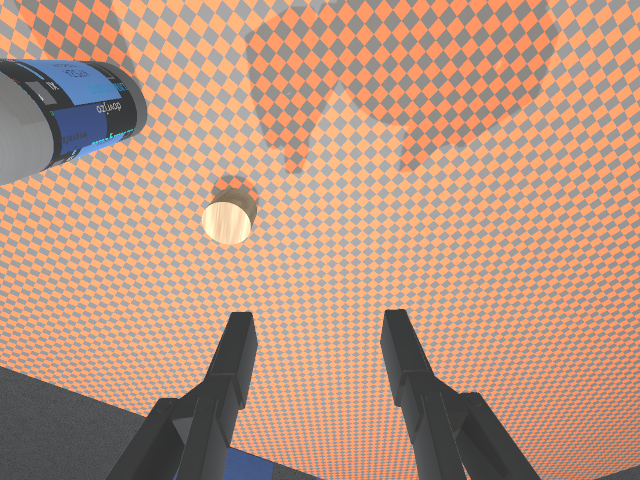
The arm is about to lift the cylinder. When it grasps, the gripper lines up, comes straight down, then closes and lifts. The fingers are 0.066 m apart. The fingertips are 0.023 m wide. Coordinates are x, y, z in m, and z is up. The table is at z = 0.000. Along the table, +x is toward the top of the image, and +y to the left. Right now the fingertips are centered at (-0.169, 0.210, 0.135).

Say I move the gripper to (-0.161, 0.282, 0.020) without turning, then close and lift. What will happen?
It's held firmly, and lifts cleanly.

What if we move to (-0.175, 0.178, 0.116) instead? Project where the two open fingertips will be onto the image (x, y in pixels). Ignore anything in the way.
(317, 311) and (428, 309)
